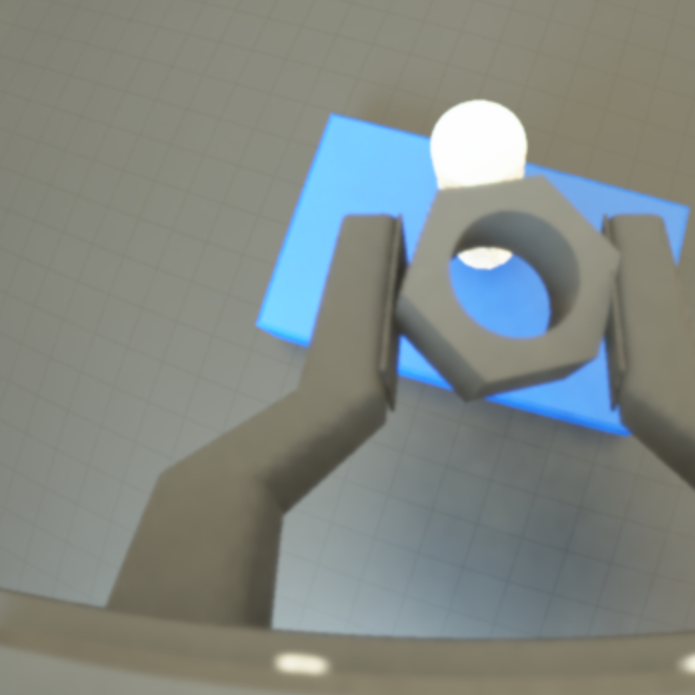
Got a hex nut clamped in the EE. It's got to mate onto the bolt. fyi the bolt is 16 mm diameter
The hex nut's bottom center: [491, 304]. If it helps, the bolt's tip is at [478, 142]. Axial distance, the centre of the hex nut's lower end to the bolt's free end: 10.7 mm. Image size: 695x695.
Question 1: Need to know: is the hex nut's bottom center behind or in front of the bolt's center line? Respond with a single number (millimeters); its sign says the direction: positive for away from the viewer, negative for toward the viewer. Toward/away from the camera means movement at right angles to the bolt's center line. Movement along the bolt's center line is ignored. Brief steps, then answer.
Bottom at [491, 304], bolt at [478, 142]
Gap along the axis ≈ 10.7 mm
Pushed straight on, it lands at [492, 317]
Its miss has a component of 176.1 px toward the viewer
Scale that way ≈ 6.04 px/mm
Offset = 176.1 / 6.04 = 29.2 mm
Answer: -29.2
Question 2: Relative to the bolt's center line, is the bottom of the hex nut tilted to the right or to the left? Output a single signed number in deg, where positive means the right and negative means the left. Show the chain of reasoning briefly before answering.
Bottom at [491, 304]
10 mm back along its center line: [509, 281]
If it were straight, that would be at [490, 290]
The difference has a component of 19.4 px to the right
At about 7.74 px/mm, that's 19.4 / 7.74 = 2.5 mm
Its upper end leans asin(2.5 / 10) = 14° that way, so its bottom points to the left
Answer: -14
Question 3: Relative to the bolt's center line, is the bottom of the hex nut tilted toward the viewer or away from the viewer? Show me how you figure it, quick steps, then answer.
Bottom at [491, 304]
10 mm back along its center line: [509, 281]
If it were straight, that would be at [490, 290]
The difference has a component of 7.6 px away from the viewer
At about 7.56 px/mm, that's 7.6 / 7.56 = 1.0 mm
Its upper end leans asin(1.0 / 10) = 6° that way, so its bottom points toward the viewer
Answer: Toward
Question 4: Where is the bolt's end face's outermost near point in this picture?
[481, 183]
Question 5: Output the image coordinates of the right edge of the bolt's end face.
[522, 139]
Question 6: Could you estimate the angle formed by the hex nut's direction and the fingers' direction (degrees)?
71°
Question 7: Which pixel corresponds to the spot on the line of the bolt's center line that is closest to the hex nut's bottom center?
[476, 115]
